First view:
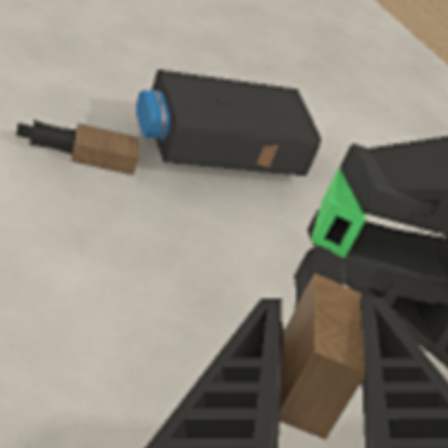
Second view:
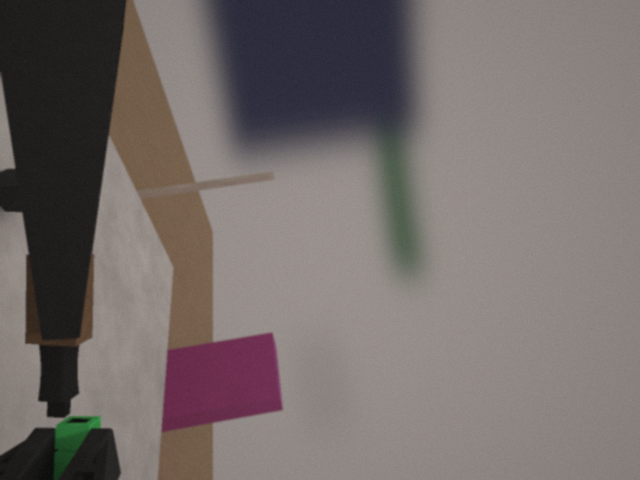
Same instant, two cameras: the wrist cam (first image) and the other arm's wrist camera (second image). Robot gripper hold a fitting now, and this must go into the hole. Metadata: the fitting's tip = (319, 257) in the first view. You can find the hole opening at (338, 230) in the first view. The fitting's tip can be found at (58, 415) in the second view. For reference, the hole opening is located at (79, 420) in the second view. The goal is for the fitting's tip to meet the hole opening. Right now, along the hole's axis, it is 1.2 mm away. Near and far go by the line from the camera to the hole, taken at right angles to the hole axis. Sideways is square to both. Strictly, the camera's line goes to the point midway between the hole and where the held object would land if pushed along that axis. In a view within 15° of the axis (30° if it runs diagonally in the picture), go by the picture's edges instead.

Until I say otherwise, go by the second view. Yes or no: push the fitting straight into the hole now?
No. Swing the fitting's tail end 6° farther from the camera, pivoting on its tip. Move the fitting 6 mm right and 4 mm closer to the camera. Then push it straight in.

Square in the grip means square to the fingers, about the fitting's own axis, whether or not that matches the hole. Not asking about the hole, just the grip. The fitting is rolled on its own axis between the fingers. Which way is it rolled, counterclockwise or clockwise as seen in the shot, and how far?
Clockwise, 26°
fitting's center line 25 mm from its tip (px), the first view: (320, 317)
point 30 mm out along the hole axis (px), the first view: (323, 299)
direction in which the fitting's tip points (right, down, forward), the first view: [0.02, -0.51, 0.86]
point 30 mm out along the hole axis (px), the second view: (82, 325)
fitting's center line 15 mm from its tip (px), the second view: (59, 369)
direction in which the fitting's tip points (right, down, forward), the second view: [-0.05, 1.00, 0.06]
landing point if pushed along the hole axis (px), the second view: (58, 419)
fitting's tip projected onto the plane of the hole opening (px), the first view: (320, 255)

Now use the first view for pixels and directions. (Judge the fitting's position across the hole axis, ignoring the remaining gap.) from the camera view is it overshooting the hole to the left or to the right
to the left

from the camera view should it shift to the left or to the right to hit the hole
to the right
